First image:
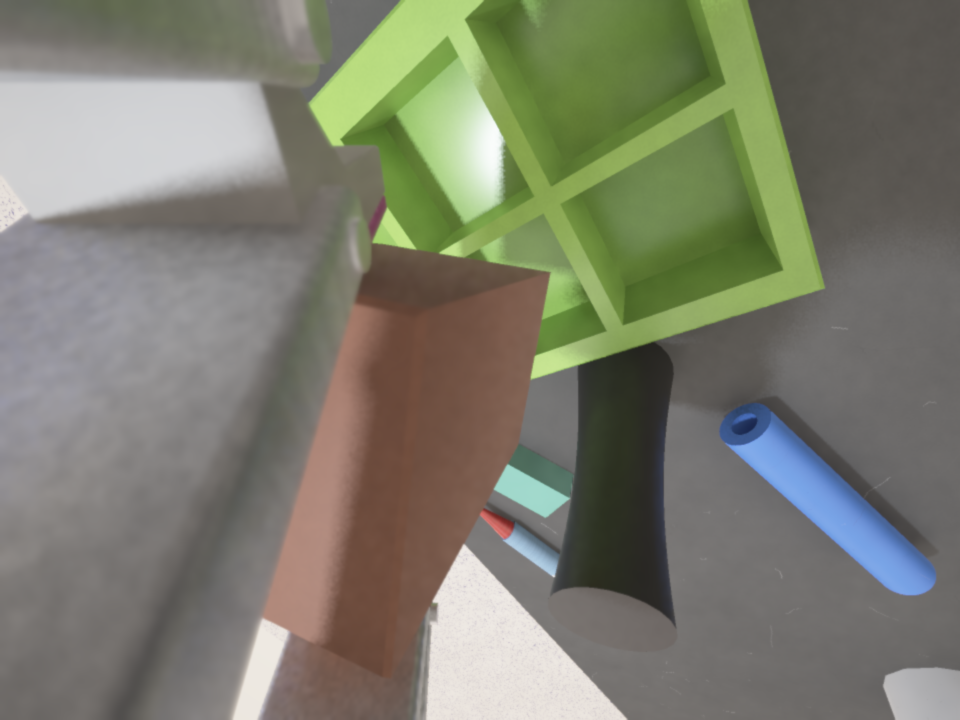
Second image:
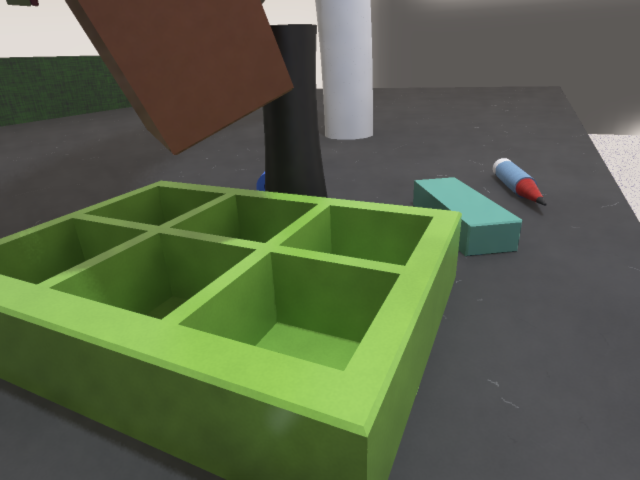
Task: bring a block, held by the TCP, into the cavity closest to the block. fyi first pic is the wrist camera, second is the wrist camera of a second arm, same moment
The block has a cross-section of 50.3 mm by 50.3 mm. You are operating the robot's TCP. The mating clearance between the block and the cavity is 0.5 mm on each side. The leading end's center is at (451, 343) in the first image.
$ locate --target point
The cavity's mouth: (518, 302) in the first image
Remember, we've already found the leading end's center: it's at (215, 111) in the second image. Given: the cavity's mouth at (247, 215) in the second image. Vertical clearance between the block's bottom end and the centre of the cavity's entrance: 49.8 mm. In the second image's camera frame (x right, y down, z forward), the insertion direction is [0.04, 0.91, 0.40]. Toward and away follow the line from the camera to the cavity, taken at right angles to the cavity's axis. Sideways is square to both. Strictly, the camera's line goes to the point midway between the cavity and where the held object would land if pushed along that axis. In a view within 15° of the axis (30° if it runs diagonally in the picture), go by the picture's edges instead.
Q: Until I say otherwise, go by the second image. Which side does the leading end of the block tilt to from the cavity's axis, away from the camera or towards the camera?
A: away
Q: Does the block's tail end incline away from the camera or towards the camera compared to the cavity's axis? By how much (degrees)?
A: 10 degrees towards
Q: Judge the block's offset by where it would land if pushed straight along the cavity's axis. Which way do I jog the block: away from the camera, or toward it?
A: away
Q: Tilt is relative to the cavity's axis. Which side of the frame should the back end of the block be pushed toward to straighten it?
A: Right
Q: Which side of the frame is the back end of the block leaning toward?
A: Left
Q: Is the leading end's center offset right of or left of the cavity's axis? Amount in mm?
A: 8.2 mm left
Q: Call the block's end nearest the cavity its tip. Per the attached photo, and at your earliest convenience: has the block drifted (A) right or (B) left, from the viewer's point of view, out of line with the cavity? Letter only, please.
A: B
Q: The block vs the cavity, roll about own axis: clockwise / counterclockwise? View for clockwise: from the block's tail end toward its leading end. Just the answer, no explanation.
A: clockwise
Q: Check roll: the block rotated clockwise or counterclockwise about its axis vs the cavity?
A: clockwise
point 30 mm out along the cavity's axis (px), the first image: (498, 344)
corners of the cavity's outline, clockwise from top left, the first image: (433, 274), (543, 213), (606, 331), (499, 368)
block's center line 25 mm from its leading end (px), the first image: (410, 365)
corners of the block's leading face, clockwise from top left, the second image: (150, 130), (244, 79), (291, 90), (176, 155)
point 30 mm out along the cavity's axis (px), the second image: (240, 152)
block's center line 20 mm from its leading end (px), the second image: (190, 62)
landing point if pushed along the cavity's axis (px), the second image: (231, 226)
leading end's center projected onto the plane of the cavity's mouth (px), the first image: (496, 271)
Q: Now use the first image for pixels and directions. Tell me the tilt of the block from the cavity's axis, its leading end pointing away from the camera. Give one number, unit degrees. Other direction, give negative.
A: +19
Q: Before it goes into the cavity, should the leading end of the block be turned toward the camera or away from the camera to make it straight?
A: toward
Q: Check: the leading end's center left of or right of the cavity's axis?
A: left
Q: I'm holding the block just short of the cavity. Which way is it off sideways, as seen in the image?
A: Left.
